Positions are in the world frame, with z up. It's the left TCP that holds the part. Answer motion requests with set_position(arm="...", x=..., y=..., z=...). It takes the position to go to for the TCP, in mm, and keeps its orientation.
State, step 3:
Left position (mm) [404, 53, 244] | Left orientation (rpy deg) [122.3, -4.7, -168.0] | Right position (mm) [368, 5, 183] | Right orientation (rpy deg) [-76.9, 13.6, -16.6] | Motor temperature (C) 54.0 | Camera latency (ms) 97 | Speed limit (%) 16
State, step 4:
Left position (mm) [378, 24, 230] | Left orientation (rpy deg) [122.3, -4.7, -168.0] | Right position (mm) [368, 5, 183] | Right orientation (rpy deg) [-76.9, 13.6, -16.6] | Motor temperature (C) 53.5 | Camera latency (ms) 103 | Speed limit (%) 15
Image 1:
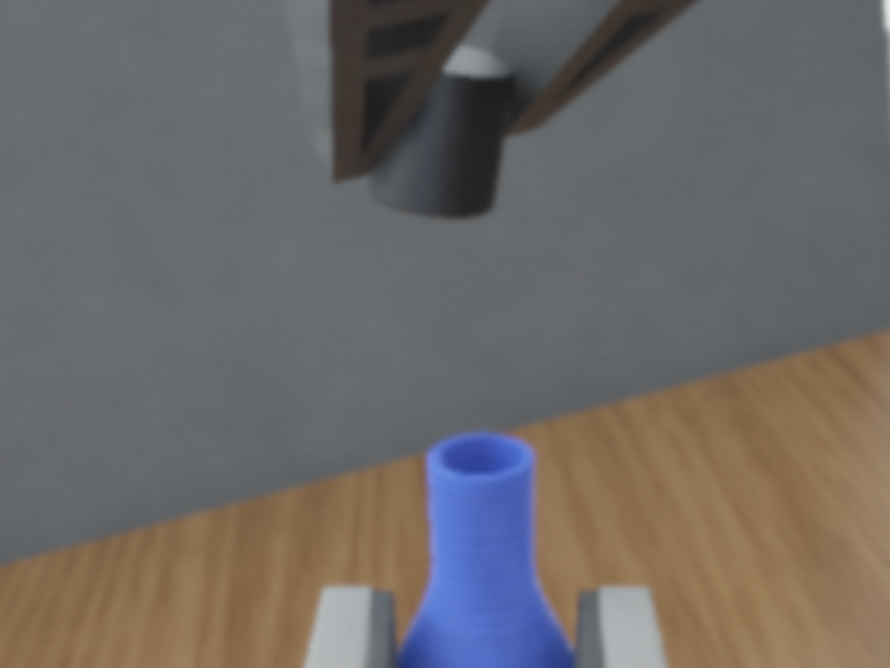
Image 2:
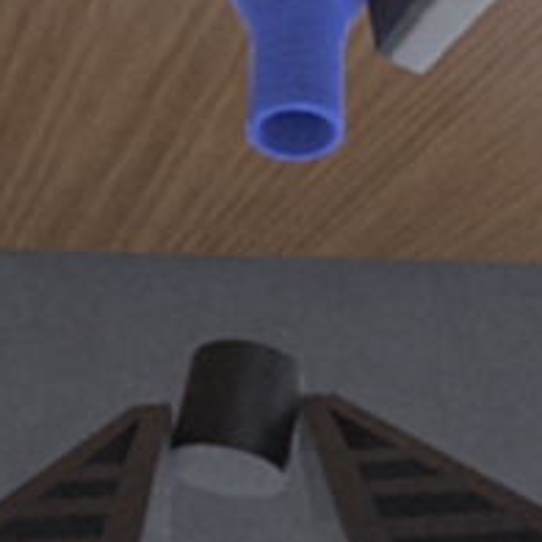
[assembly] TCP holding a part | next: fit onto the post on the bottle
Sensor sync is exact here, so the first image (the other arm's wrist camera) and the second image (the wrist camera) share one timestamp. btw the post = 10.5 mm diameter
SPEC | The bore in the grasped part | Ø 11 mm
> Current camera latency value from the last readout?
103 ms
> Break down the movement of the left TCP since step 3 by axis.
[-26, -29, -14]
